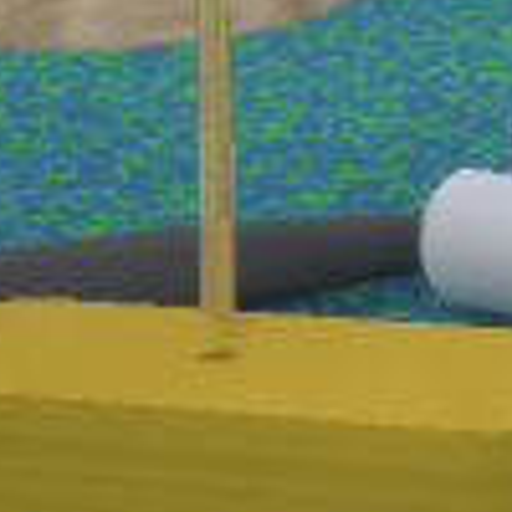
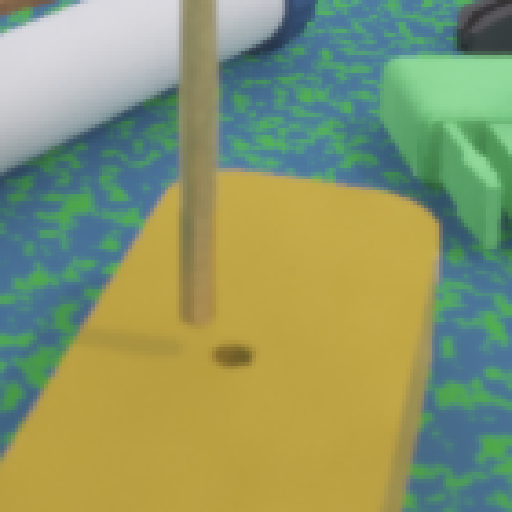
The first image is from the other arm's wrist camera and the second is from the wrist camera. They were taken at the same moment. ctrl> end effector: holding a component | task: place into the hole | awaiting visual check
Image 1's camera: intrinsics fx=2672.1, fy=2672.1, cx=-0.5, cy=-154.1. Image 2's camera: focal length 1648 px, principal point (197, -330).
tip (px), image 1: (218, 315)
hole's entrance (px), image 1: (217, 354)
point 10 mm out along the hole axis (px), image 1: (211, 254)
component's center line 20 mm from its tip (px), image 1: (214, 114)
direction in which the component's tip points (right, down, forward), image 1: [0.03, 1.00, 0.09]
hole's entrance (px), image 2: (232, 353)
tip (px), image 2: (197, 319)
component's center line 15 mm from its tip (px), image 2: (197, 151)
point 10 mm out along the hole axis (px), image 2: (238, 243)
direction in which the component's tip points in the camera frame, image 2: [0.00, 1.00, 0.10]
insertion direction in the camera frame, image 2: [-0.05, 0.99, 0.13]
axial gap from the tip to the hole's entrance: 2.9 mm
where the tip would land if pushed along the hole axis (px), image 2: (196, 351)
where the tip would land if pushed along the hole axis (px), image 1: (220, 344)

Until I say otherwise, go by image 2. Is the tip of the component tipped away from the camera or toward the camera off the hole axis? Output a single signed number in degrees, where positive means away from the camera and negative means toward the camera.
-2

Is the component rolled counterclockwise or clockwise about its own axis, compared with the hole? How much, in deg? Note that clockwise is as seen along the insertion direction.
Can't tell exactly from this view: somewhere between 29° clockwise and 7° counterclockwise. A closer look or another angle would help.

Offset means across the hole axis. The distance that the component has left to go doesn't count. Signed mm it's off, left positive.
3.1 mm

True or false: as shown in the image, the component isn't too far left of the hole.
False

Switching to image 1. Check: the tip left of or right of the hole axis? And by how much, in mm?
0.4 mm right
